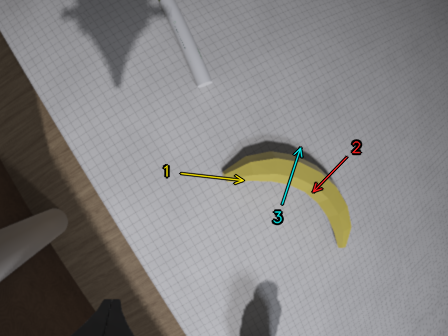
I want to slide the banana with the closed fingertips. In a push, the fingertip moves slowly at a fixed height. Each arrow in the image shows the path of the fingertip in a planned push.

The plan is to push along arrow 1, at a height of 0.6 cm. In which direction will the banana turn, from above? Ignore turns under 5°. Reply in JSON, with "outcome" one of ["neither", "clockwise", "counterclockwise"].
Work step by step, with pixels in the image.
The push goes from (180, 173) to (243, 180).
In the image, it goes mostly right.
The center of mass is at (306, 187).
The push's line passes through the center of mass.
Pushing right, through the center of mass, slides it with almost no turn.
Answer: {"outcome": "neither"}
